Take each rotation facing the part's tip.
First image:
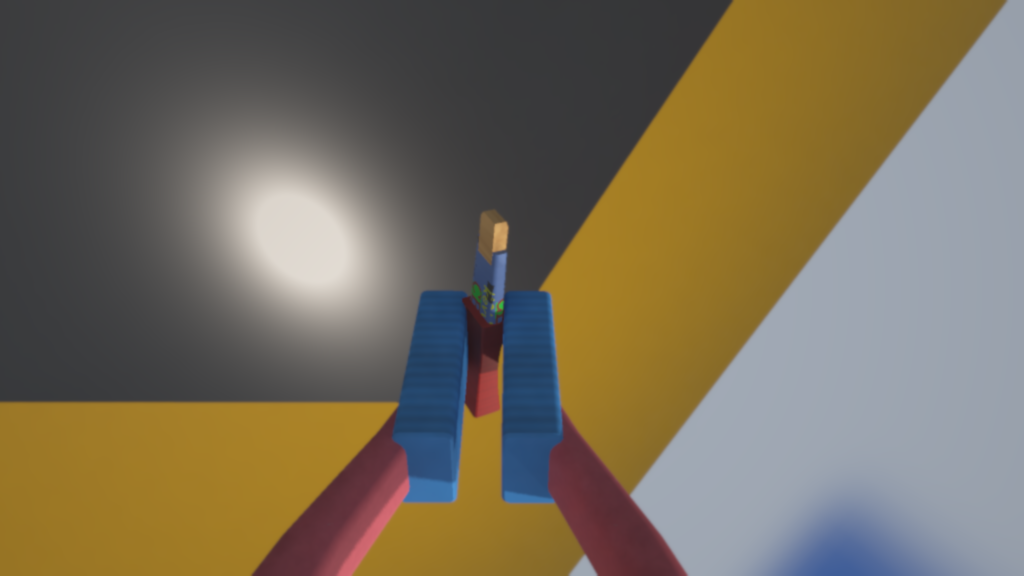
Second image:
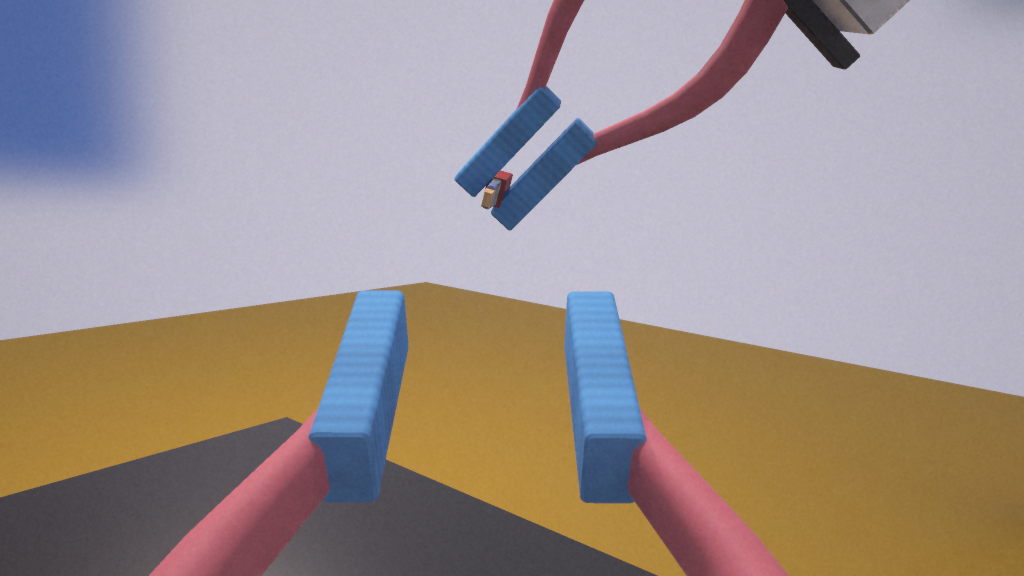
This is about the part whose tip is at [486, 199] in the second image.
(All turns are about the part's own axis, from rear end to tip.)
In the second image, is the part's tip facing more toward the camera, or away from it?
toward

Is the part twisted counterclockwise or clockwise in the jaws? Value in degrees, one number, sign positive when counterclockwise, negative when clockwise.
29

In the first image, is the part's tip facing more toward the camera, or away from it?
toward
